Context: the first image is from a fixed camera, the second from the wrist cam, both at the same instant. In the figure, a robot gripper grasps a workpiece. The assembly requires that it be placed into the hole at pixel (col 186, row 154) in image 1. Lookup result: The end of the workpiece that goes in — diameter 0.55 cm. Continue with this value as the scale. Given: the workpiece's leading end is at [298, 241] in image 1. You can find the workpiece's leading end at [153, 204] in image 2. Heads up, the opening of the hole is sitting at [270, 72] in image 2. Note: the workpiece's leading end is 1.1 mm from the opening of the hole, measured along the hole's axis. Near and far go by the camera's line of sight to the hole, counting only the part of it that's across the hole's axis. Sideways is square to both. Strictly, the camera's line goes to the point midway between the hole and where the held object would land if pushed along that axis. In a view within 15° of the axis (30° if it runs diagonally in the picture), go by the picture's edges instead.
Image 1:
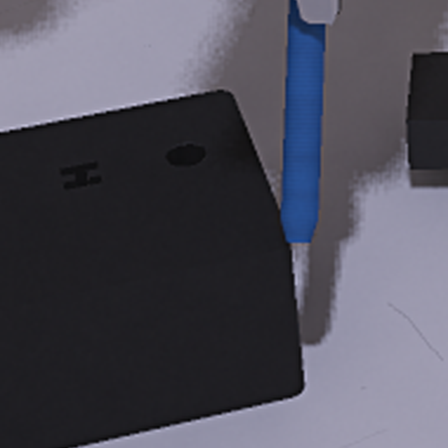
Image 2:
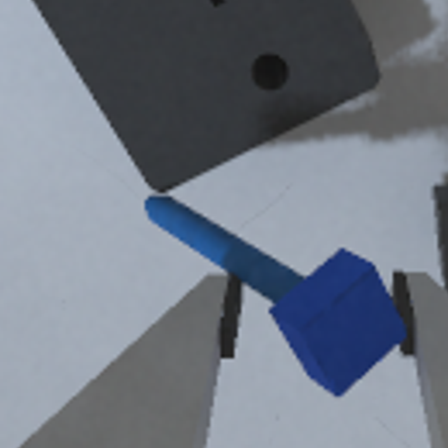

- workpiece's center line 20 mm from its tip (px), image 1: [303, 103]
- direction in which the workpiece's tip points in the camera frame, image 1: [-0.04, 1.00, -0.03]
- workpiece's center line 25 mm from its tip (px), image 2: [221, 247]
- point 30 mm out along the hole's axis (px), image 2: [260, 121]
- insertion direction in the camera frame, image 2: [-0.03, -0.39, 0.92]
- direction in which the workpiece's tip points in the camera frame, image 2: [-0.57, -0.30, 0.76]
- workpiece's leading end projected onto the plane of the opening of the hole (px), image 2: [154, 202]
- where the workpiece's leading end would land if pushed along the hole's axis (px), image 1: [299, 248]

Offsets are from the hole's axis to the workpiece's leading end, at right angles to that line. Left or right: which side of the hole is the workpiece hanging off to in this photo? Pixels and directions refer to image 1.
right

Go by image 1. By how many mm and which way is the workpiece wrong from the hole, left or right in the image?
15 mm right

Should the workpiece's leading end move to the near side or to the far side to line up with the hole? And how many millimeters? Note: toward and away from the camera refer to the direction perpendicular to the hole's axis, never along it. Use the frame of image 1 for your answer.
far side, 27 mm

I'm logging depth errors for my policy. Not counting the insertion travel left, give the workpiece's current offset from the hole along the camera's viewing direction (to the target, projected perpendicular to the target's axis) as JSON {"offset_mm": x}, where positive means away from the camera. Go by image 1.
{"offset_mm": -27}

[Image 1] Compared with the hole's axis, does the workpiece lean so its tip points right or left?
left

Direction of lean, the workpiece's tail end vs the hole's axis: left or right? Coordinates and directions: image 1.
right

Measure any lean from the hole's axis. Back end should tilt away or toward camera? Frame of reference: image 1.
toward

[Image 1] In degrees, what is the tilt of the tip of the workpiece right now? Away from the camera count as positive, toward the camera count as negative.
-32°

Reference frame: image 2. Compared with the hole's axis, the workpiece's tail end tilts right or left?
right
